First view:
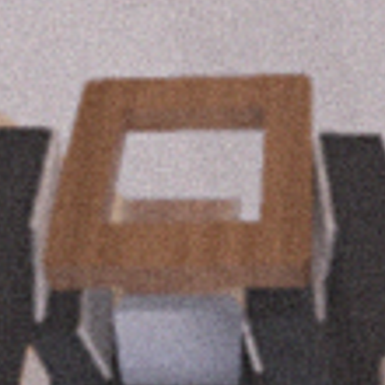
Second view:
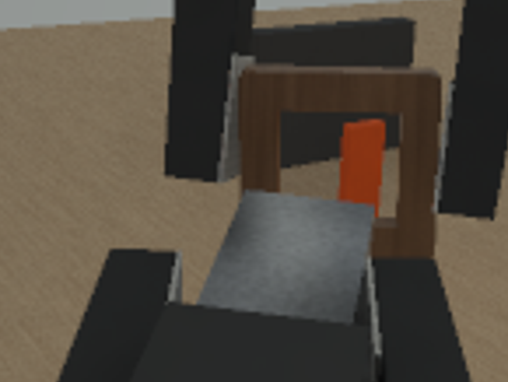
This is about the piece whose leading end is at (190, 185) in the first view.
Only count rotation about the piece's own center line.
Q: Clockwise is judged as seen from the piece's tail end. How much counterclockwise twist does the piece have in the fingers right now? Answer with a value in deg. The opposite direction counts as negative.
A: -4
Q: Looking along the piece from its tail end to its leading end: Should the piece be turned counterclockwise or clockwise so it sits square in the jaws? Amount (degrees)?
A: Counterclockwise, 4°
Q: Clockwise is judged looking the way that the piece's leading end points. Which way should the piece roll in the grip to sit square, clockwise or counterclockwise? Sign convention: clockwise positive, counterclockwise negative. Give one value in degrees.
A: -4
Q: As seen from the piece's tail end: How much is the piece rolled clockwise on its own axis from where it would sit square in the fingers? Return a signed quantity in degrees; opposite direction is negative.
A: +4
